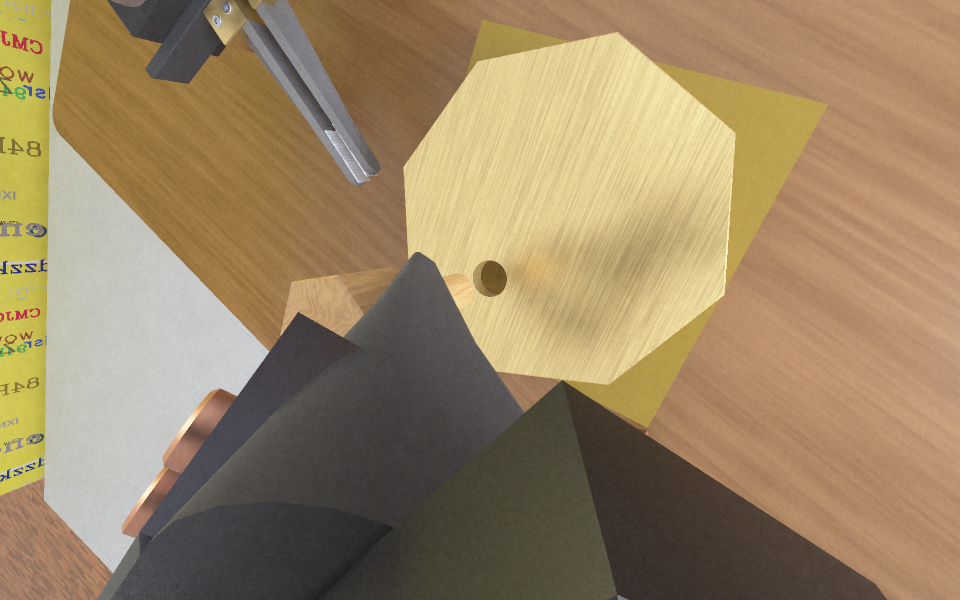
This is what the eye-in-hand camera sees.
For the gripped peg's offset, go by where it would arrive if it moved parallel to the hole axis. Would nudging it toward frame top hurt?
No
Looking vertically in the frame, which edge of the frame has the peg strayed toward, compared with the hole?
The bottom edge
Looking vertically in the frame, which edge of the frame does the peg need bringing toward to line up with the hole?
The top edge
